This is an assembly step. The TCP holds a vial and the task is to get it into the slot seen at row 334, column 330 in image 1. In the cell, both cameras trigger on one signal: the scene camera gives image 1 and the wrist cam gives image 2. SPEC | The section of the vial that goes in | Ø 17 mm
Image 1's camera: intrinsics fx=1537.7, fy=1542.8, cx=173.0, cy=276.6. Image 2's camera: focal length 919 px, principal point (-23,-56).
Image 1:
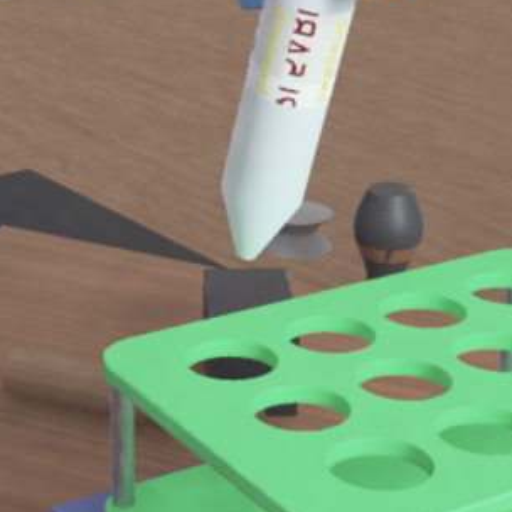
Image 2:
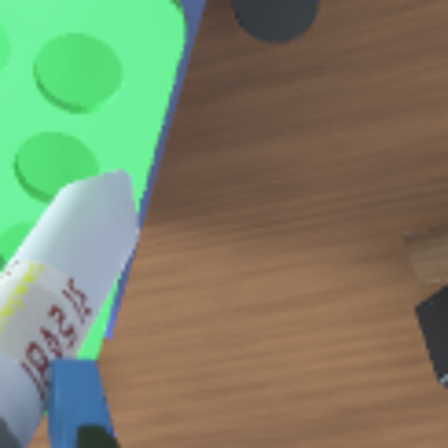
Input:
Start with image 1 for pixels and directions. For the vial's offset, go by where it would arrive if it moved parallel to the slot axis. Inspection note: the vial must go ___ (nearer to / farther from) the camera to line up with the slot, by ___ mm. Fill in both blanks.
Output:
Nearer to, 3.6 mm
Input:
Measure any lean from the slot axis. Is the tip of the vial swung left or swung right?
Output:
It's swung left.
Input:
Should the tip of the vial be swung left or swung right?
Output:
It should be swung right.
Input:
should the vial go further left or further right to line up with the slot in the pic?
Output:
further right
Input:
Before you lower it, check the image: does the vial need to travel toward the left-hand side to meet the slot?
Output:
No
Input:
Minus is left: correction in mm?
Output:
18.4 mm
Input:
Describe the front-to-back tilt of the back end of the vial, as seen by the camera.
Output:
Leaning toward the camera
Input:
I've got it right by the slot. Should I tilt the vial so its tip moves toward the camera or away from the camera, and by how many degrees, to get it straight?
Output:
Tip toward the camera, 10°
